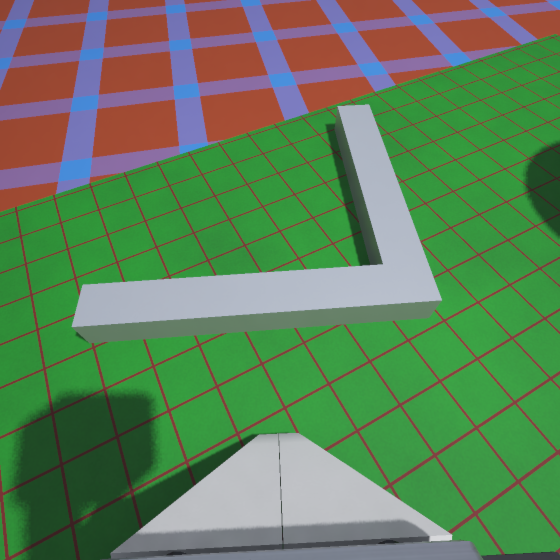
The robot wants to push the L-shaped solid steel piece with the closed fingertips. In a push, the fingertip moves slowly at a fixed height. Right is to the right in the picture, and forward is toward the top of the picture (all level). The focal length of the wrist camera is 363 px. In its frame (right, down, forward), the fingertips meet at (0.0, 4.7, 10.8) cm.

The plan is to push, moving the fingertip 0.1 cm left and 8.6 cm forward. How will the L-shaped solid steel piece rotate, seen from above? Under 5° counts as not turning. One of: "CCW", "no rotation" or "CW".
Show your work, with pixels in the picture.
The push goes from (278, 438) to (276, 221).
In the picture, it goes mostly up.
The center of mass is at (316, 241).
The push's line passes left of the center of mass.
Pushing up, left of the center of mass, turns it clockwise.
Answer: CW
